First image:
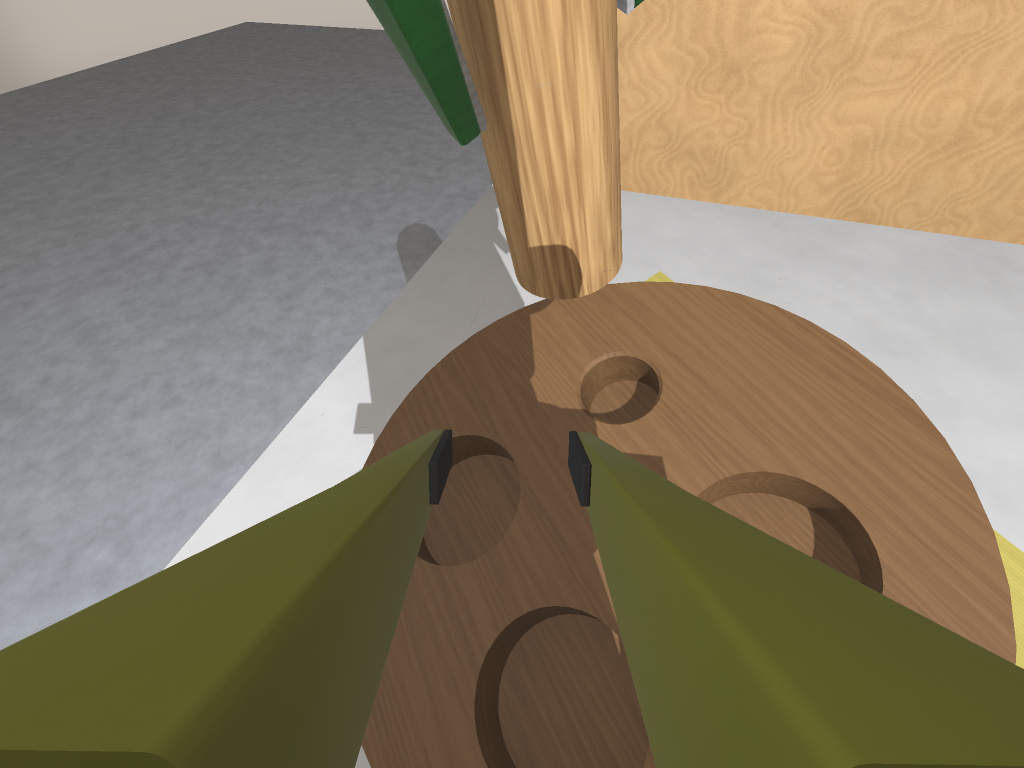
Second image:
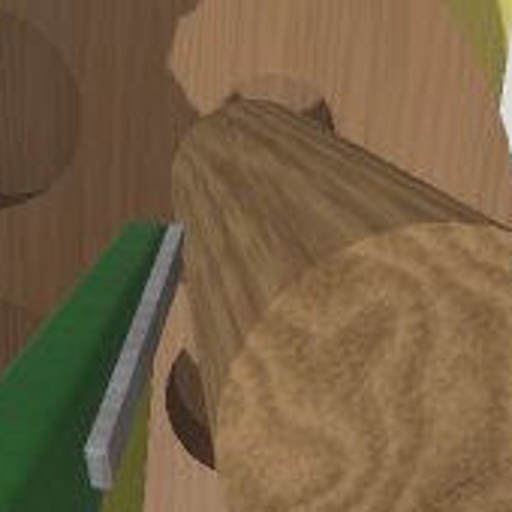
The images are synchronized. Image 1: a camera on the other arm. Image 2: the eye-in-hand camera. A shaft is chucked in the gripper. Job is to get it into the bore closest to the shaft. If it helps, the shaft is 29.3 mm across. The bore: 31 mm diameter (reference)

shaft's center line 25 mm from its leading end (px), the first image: (556, 176)
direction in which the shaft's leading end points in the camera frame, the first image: [0.20, 0.60, 0.78]
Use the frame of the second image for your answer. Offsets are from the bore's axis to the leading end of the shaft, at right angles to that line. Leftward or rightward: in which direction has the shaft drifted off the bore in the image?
Leftward
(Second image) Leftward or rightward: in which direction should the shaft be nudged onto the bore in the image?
Rightward
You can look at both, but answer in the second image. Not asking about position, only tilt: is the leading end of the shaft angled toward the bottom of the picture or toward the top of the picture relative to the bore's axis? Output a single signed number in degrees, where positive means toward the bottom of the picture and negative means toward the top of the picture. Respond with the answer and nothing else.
0
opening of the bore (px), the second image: (276, 133)
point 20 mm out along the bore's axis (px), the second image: (276, 143)
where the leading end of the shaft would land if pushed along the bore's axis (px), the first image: (610, 393)
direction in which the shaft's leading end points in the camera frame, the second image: [-0.21, -0.26, 0.94]
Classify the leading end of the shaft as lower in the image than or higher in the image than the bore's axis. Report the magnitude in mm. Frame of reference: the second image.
0.2 mm lower
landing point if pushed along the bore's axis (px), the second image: (260, 134)
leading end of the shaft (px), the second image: (254, 183)
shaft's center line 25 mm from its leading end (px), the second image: (277, 215)
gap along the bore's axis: 71.8 mm
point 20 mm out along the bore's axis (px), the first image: (609, 358)
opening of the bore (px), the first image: (618, 386)
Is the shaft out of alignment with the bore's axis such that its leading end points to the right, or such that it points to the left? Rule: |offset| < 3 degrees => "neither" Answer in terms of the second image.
left
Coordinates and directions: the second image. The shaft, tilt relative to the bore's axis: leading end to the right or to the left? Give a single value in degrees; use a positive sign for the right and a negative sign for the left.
-9
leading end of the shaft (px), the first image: (567, 262)
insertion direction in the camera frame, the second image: [-0.05, -0.26, 0.97]
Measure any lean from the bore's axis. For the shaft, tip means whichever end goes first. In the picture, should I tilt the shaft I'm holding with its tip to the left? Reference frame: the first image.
No
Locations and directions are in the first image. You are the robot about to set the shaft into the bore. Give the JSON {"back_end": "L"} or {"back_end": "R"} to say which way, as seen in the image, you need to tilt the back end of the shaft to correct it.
{"back_end": "L"}
